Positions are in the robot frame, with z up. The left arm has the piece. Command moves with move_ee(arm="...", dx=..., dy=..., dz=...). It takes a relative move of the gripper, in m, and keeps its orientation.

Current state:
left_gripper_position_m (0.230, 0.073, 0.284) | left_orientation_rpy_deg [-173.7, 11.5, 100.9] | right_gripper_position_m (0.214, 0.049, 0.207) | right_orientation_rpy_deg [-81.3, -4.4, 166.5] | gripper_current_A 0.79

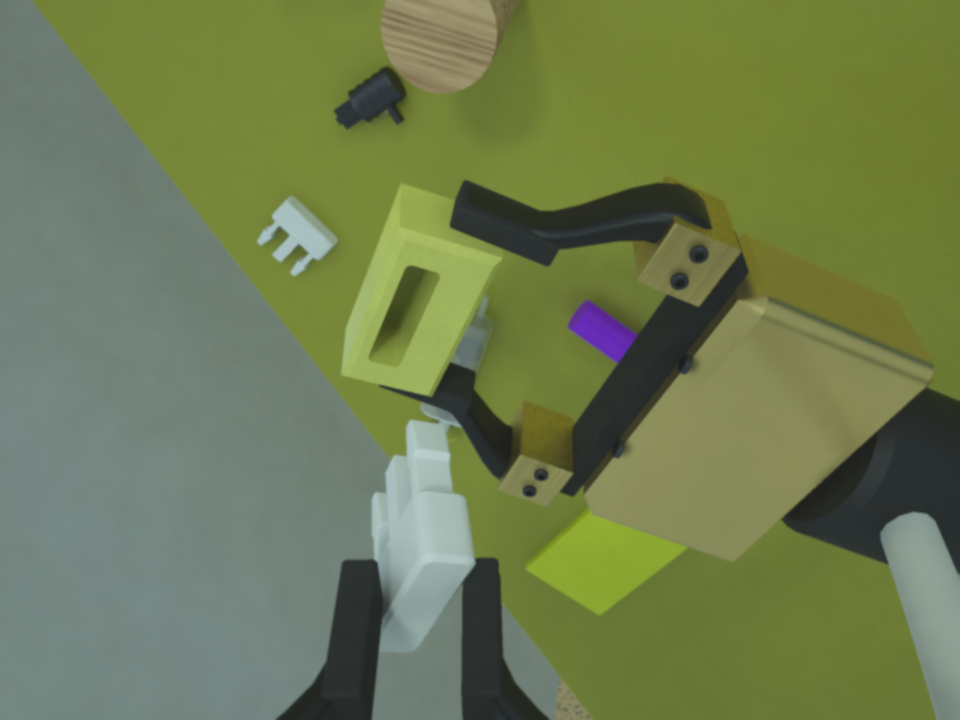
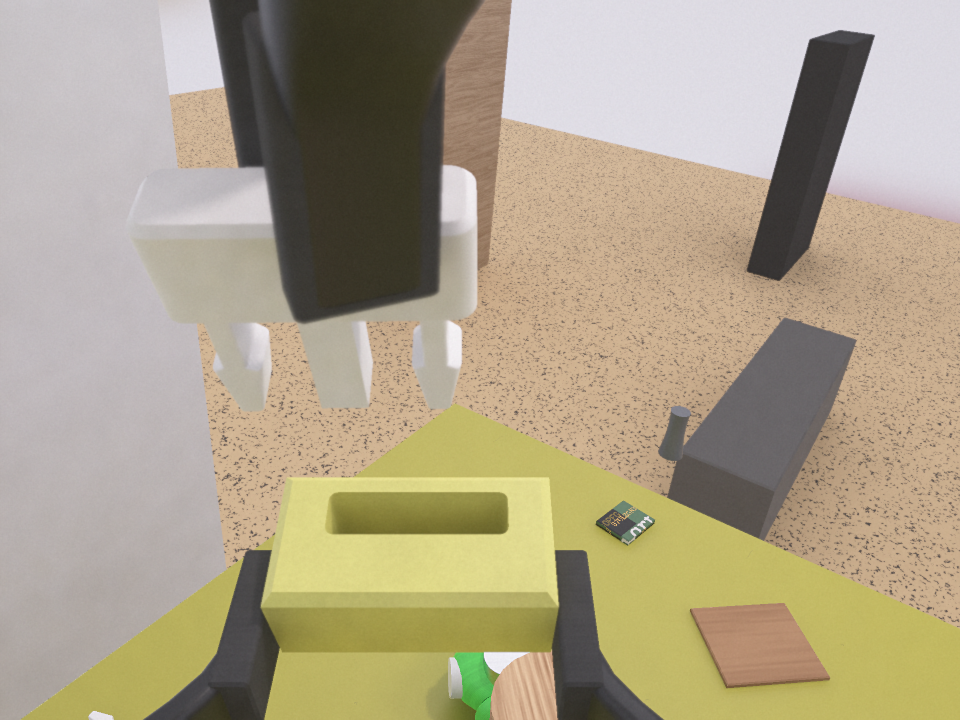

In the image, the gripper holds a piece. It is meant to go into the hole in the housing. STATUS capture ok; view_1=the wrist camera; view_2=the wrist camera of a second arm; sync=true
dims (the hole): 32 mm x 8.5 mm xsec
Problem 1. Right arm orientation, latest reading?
[-81.3, -4.4, 166.5]
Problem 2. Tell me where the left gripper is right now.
(0.230, 0.073, 0.284)
